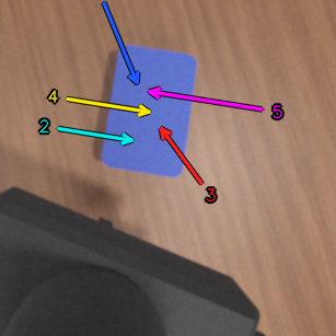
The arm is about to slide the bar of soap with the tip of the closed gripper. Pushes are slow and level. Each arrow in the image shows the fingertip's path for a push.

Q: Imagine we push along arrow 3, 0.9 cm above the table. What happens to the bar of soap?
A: It slides, and turns clockwise by about 15° (seen from above).
